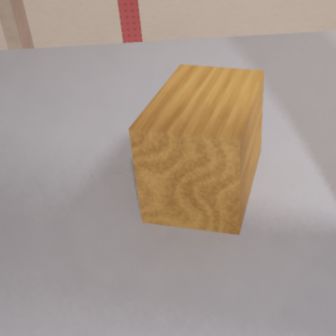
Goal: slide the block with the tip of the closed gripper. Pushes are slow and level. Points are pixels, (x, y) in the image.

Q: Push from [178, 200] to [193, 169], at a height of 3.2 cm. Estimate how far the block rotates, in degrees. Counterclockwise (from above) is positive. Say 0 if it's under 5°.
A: 0
